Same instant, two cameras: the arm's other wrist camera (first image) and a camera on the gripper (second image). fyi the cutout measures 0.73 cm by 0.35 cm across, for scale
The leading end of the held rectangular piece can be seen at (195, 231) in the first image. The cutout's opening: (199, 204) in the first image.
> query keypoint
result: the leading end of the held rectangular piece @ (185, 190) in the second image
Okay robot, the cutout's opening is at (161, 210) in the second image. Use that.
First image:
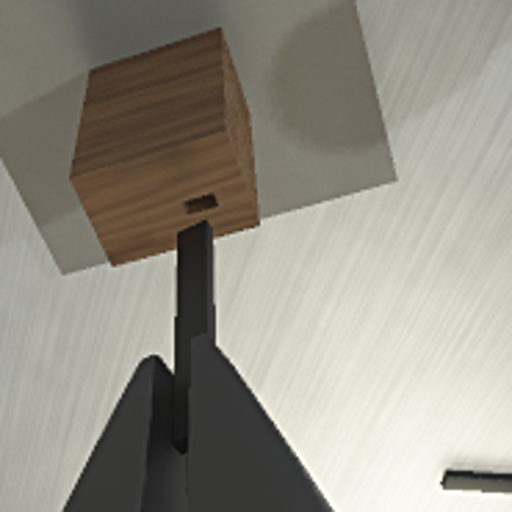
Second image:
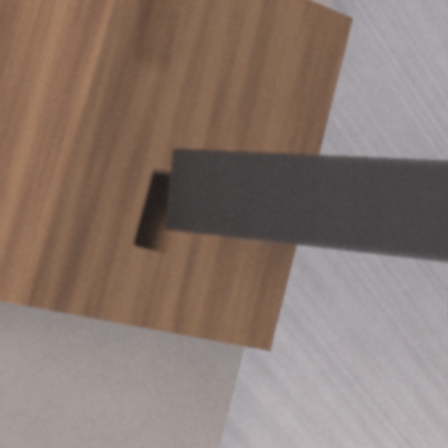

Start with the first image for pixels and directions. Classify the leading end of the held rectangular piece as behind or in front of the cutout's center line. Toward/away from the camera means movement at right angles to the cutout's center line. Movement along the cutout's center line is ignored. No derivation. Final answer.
behind
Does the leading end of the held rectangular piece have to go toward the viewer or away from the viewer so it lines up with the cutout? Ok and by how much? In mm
toward, 2.4 mm
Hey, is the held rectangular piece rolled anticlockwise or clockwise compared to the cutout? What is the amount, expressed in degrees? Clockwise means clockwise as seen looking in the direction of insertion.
anticlockwise, 10 degrees
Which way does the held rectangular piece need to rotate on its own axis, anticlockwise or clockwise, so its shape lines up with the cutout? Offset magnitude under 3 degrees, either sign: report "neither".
clockwise
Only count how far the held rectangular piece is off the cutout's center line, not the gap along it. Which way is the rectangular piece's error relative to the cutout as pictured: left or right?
Left
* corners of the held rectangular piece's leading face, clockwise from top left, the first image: (176, 232), (206, 218), (213, 230), (184, 243)
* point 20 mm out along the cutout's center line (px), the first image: (200, 258)
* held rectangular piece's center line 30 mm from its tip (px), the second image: (406, 207)
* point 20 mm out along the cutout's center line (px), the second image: (290, 223)
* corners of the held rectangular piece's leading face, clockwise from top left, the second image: (171, 148), (206, 151), (198, 231), (163, 229)
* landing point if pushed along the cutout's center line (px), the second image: (146, 187)
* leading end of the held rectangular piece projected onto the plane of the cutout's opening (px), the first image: (195, 214)
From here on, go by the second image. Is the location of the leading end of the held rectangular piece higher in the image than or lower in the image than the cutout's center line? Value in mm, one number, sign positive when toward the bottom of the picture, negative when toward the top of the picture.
-2.0
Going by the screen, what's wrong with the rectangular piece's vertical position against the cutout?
It's high
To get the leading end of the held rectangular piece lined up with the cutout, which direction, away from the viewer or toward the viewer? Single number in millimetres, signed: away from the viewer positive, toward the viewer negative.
1.7
